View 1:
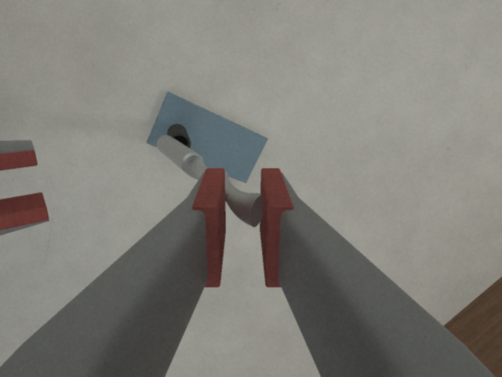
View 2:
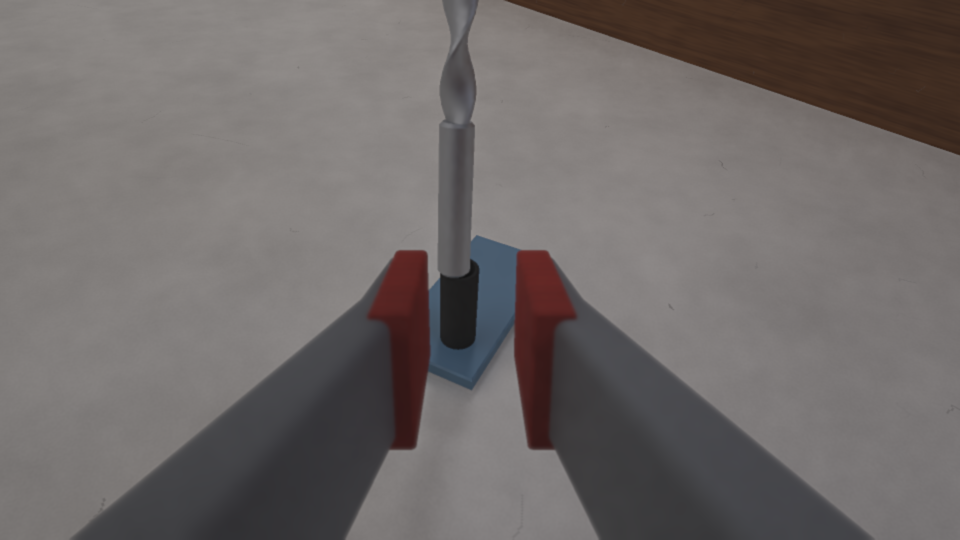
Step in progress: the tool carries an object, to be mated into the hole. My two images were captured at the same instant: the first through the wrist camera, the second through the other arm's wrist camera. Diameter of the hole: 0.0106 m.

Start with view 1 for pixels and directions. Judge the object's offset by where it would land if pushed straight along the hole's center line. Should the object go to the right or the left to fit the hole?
It should go to the right.
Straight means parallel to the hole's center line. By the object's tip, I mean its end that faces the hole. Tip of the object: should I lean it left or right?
Right.
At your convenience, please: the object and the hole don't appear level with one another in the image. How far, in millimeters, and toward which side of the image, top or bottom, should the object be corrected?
Toward the bottom, 1.9 mm
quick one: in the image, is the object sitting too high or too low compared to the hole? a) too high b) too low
a
